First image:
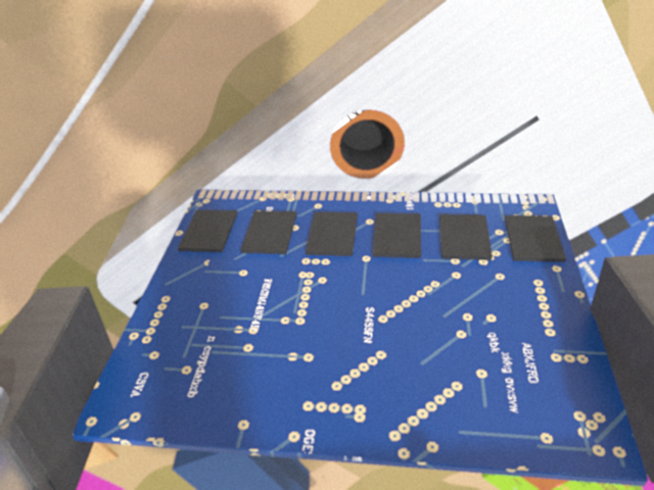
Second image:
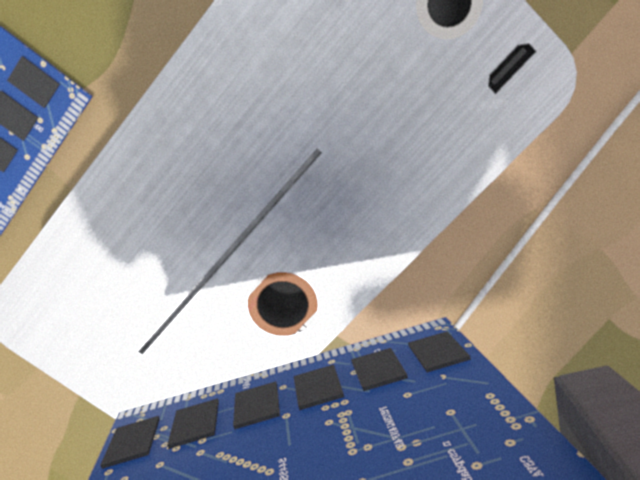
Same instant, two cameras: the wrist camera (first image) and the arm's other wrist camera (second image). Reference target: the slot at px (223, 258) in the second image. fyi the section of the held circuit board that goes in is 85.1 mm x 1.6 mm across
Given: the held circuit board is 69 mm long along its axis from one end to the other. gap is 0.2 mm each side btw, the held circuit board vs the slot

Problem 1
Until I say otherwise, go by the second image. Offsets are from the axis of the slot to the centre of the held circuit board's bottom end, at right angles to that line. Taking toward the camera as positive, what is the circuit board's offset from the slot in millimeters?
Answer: -11.3 mm

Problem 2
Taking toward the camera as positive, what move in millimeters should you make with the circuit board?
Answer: 11.3 mm

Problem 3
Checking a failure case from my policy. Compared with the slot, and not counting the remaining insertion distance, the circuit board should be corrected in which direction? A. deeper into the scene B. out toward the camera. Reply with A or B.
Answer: B

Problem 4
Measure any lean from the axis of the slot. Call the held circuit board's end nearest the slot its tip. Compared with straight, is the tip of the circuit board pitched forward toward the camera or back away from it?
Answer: The tip is pitched back away from the camera.

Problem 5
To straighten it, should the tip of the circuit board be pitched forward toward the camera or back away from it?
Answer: The tip should be pitched forward toward the camera.

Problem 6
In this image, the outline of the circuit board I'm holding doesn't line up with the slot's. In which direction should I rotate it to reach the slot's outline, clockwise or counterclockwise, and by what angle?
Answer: Counterclockwise, 34°.

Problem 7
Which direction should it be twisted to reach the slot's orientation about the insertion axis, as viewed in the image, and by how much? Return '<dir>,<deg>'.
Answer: counterclockwise,34

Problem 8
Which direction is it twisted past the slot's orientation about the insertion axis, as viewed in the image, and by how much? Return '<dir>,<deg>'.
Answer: clockwise,34

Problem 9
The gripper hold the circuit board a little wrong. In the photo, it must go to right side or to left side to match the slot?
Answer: Left side

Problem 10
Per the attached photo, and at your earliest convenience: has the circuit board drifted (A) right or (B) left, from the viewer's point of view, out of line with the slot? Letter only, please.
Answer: A

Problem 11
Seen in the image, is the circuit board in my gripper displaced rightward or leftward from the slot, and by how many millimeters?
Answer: Rightward, 23.3 mm

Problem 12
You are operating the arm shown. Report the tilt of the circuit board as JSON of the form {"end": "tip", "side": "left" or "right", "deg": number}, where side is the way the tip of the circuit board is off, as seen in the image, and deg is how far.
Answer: {"end": "tip", "side": "left", "deg": 5}

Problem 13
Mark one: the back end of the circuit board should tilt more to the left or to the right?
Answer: left

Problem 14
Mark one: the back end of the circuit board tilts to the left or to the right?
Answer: right
